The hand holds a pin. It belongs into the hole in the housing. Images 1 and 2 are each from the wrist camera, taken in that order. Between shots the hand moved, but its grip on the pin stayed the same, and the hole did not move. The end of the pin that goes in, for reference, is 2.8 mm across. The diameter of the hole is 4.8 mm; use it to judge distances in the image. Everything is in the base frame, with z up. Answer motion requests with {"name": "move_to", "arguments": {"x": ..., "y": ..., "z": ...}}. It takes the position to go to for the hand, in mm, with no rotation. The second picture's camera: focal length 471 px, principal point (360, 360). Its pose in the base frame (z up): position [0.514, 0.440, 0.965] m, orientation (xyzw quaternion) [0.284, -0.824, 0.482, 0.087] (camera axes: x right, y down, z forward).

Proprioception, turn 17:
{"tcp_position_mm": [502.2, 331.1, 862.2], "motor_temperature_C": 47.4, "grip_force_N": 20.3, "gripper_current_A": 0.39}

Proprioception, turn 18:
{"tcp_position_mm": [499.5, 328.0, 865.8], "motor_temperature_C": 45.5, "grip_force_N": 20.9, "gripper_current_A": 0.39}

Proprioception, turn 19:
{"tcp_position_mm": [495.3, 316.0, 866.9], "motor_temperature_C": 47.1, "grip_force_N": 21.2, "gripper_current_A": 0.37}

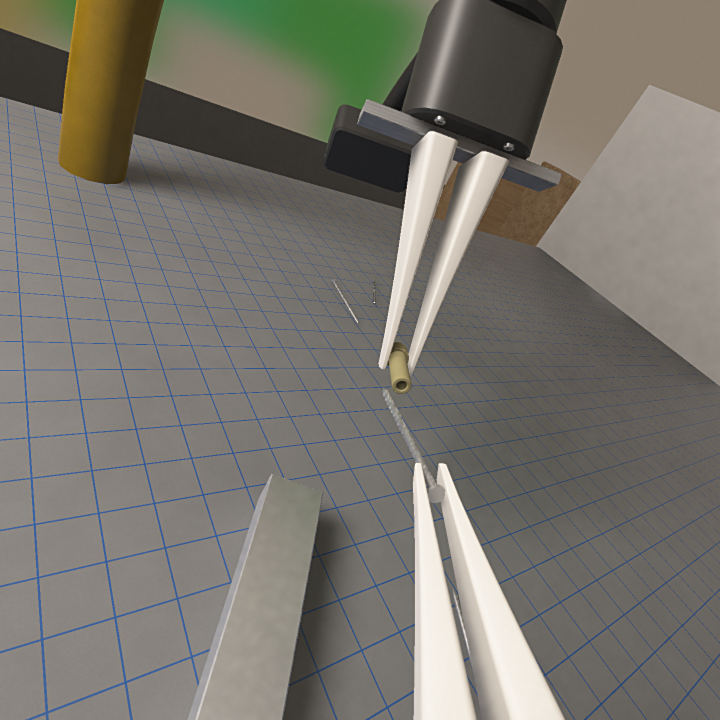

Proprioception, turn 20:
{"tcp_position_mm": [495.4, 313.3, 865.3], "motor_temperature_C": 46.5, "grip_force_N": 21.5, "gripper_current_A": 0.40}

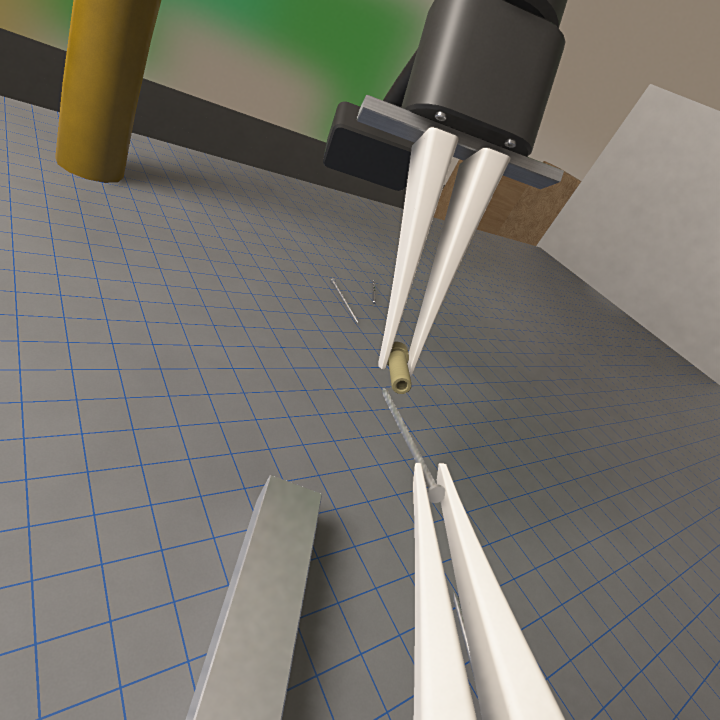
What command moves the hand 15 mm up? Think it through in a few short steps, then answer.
Now at [495.4, 313.3, 865.3]
Move by [0.0, 0.0, 15.0]
x: 495.4 + 0.0 = 495.4
y: 313.3 + 0.0 = 313.3
z: 865.3 + 15.0 = 880.3
Answer: {"name": "move_to", "arguments": {"x": 495.4, "y": 313.3, "z": 880.3}}

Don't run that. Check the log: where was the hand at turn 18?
[499.5, 328.0, 865.8]

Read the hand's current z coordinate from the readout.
865.3 mm
